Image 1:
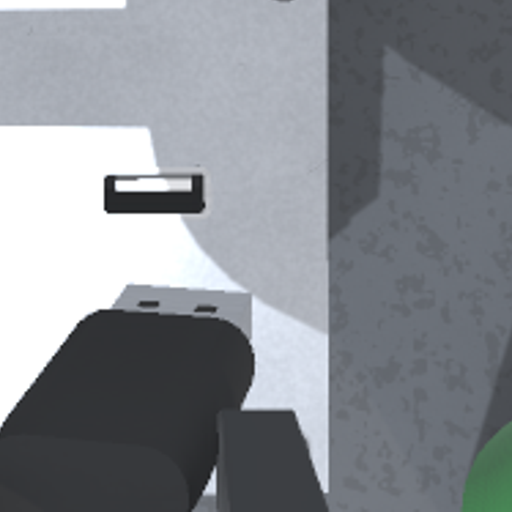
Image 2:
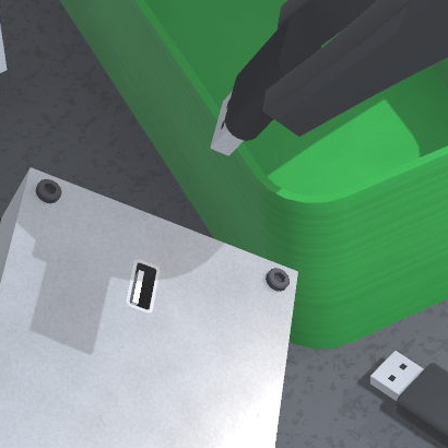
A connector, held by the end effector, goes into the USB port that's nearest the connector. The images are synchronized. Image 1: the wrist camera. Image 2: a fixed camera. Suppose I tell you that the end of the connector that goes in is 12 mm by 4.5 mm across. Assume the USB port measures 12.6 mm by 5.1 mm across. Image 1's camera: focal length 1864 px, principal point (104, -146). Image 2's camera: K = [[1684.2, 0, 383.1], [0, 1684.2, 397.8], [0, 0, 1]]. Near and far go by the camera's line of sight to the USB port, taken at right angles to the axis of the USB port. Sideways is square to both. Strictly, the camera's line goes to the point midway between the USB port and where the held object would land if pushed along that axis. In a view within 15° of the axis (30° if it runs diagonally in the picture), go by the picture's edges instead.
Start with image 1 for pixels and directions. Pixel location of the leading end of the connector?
(189, 310)
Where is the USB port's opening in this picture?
(154, 193)
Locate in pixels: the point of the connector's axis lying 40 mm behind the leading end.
(84, 487)
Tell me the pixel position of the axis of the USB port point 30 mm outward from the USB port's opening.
(161, 266)
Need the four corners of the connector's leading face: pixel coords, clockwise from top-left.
(126, 282), (252, 292), (252, 339), (126, 329)
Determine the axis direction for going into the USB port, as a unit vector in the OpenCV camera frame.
[0.00, -0.09, 1.00]
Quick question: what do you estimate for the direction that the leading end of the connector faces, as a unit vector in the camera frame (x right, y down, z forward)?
[0.23, -0.08, 0.97]
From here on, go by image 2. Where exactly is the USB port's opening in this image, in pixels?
(143, 286)
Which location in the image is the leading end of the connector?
(225, 128)
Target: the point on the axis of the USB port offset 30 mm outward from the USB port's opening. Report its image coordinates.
(191, 219)
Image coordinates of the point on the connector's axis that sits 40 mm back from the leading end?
(300, 47)
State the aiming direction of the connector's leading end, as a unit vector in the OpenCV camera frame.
[-0.44, 0.25, 0.86]
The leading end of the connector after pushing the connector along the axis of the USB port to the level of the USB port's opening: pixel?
(124, 273)
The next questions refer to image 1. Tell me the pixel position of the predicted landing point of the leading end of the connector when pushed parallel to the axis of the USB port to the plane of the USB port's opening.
(167, 153)
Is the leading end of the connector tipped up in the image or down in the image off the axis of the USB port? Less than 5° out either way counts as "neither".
neither
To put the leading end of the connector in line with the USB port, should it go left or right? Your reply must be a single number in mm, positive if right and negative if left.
-1.6
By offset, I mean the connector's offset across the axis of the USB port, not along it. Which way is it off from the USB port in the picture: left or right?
Right
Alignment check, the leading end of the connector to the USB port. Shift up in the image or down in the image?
Down
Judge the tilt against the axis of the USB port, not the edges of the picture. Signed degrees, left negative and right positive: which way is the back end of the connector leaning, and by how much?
-14°
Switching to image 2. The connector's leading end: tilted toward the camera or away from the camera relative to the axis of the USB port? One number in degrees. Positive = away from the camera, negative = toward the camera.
13
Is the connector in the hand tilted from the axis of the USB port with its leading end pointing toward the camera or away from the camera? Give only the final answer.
Away
